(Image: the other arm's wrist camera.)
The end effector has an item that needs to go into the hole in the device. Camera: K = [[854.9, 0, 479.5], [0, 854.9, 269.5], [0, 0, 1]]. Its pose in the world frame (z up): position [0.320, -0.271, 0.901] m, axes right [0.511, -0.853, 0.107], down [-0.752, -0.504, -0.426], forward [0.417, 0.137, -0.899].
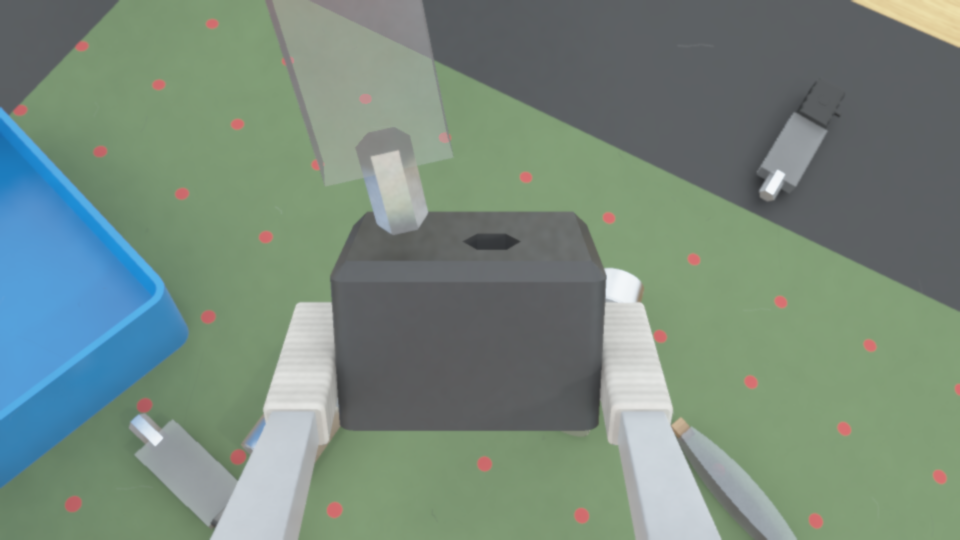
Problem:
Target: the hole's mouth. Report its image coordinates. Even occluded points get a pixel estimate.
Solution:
(491, 241)
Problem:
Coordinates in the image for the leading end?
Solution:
(403, 220)
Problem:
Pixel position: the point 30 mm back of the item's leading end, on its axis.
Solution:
(352, 26)
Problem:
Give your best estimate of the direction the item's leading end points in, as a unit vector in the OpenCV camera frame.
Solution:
[0.15, 0.76, 0.63]
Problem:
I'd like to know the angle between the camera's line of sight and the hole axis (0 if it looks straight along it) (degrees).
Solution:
72°
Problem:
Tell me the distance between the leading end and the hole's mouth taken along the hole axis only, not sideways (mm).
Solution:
4.0 mm
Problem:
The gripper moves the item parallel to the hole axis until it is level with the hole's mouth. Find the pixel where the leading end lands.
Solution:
(403, 245)
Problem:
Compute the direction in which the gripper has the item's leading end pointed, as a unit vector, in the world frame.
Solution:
[-0.23, -0.43, -0.87]
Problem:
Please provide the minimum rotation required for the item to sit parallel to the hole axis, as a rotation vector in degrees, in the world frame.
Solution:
[-4, 19, -8]
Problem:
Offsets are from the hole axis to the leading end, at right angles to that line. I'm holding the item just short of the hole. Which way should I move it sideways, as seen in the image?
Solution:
Right.
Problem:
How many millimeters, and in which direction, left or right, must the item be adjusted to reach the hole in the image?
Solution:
13.1 mm, right
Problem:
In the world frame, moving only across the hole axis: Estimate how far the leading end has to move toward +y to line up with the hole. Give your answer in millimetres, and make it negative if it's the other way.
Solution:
-10.5
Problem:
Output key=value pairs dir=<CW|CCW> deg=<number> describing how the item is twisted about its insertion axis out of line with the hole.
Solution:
dir=CCW deg=9
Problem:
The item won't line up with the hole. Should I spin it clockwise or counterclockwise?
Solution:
Spin it 9° clockwise.
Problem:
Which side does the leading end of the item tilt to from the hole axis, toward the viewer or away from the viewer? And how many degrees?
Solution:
away, 19°
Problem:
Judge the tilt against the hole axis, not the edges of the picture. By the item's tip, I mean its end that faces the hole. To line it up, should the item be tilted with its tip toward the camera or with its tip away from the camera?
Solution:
Tilt it 19° with its tip toward the camera.
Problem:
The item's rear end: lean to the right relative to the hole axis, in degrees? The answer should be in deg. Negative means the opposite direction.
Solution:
-9
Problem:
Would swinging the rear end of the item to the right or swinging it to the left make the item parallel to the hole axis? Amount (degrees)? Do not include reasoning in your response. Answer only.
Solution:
right, 9°
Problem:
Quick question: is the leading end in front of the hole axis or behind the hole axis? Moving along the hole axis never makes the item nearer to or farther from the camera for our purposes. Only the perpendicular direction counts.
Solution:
in front
